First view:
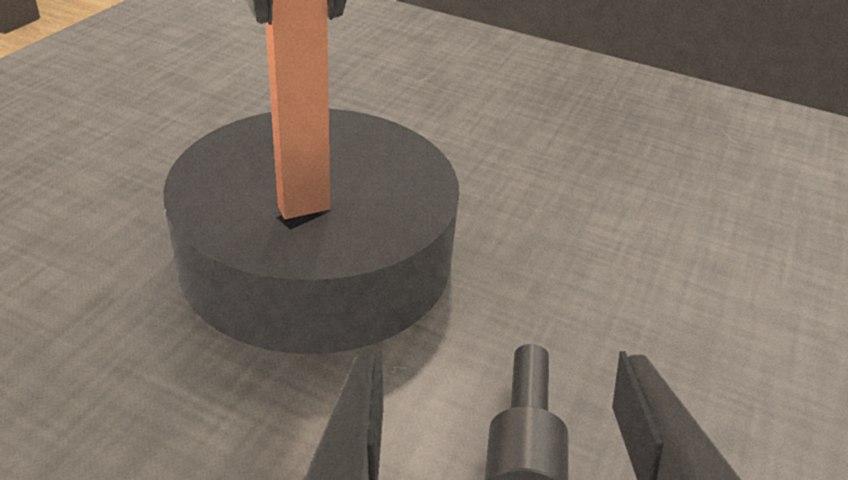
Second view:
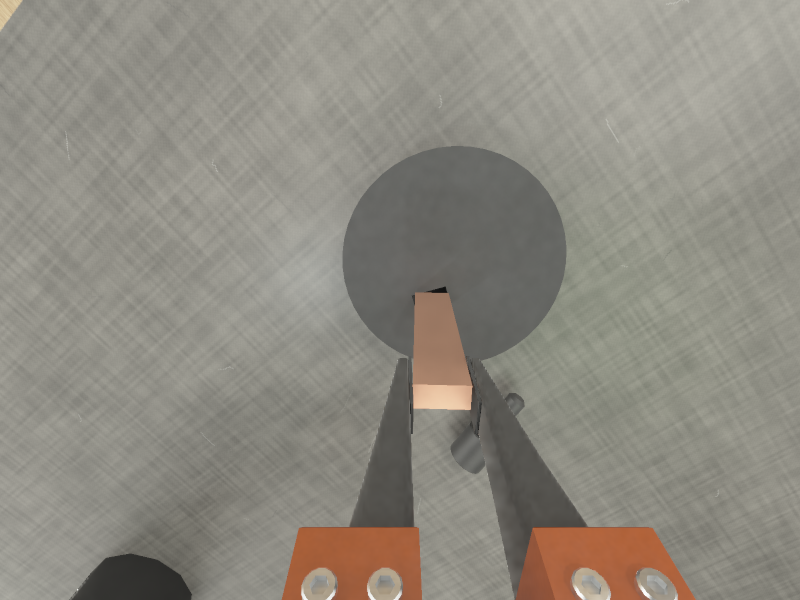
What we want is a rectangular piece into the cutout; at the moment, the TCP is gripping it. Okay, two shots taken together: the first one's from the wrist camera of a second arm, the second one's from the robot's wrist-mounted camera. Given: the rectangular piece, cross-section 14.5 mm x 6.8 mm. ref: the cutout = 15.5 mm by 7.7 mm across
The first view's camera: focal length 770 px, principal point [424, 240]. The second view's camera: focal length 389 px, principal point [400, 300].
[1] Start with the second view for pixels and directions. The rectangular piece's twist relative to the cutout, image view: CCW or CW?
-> CW
